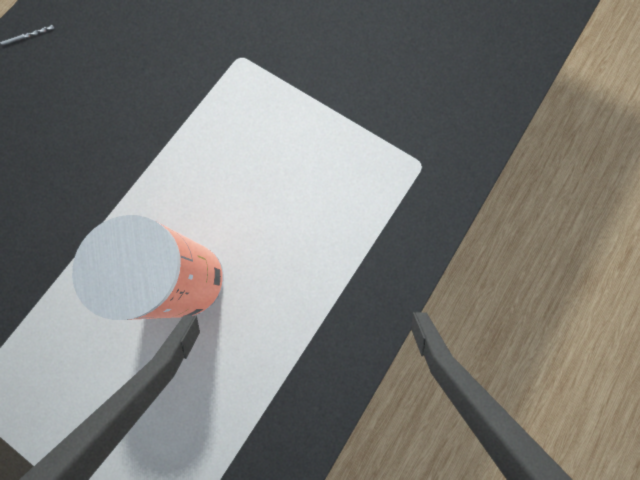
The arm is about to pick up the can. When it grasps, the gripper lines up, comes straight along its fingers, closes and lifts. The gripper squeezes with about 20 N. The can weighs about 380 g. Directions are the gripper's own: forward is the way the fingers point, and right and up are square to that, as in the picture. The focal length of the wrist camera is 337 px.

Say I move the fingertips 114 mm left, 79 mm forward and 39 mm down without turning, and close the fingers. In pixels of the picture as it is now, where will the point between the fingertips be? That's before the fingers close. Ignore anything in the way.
(158, 301)

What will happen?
It slips out as the fingers close.
